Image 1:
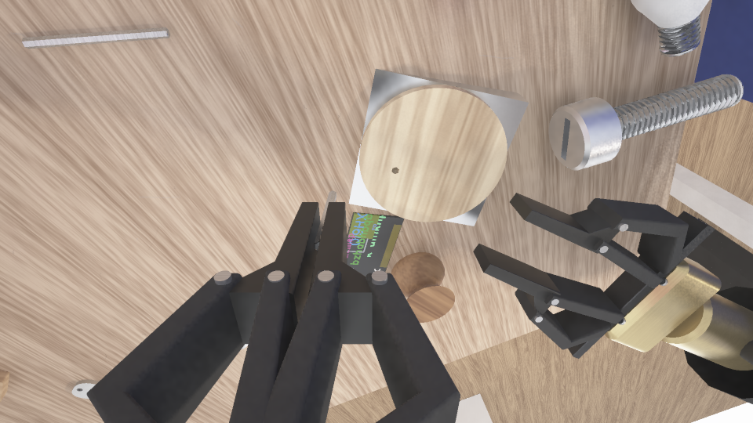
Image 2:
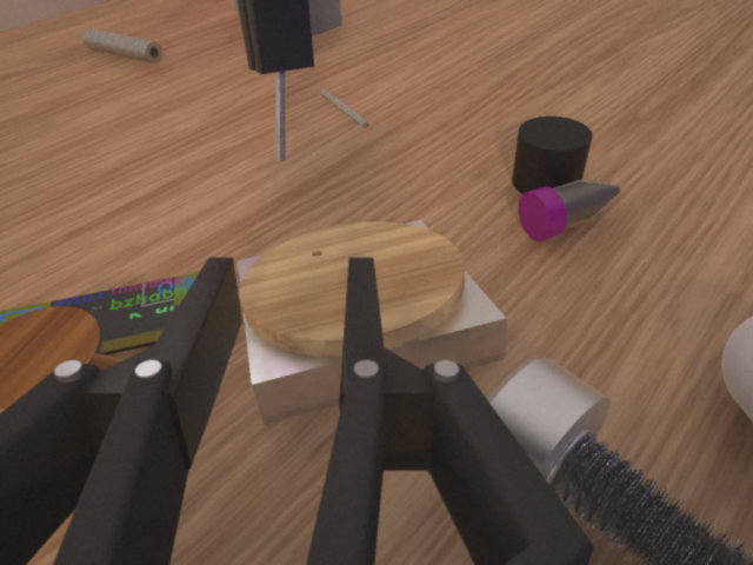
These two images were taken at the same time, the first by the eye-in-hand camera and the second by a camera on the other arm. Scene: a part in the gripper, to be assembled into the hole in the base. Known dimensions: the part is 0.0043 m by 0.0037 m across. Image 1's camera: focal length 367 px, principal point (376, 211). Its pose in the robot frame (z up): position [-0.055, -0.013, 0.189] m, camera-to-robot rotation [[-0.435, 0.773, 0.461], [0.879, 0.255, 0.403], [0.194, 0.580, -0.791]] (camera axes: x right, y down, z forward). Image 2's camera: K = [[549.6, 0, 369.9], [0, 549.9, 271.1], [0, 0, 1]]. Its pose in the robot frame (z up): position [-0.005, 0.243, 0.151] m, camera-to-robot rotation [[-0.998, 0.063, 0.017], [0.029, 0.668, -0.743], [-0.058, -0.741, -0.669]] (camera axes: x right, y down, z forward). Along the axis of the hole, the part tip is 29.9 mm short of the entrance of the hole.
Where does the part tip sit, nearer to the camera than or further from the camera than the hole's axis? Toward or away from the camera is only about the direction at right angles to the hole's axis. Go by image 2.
Further

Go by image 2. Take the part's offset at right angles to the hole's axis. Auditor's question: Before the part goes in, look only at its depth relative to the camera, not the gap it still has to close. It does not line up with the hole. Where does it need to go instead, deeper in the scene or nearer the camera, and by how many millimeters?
Nearer the camera, 32 mm

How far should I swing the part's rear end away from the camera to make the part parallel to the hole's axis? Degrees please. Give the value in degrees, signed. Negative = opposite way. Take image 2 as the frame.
-1

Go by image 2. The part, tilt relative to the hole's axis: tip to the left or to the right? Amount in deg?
11° left

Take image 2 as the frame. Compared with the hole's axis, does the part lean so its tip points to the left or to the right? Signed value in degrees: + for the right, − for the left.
-11

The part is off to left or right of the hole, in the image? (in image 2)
Left

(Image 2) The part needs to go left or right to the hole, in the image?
Right

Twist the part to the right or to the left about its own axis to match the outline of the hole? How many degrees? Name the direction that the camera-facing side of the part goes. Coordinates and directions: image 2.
Unclear from this view: probably between 33° left and 0°. A closer look or another angle would help.
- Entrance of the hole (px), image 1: (395, 170)
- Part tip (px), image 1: (332, 194)
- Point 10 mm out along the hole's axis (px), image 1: (395, 179)
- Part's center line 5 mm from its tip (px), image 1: (331, 197)
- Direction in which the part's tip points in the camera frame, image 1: [-0.02, -0.39, 0.92]
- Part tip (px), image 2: (281, 160)
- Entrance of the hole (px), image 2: (317, 253)
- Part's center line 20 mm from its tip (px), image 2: (280, 111)
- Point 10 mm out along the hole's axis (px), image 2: (313, 231)
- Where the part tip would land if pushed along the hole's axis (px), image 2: (294, 224)
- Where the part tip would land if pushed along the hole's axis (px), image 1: (338, 167)
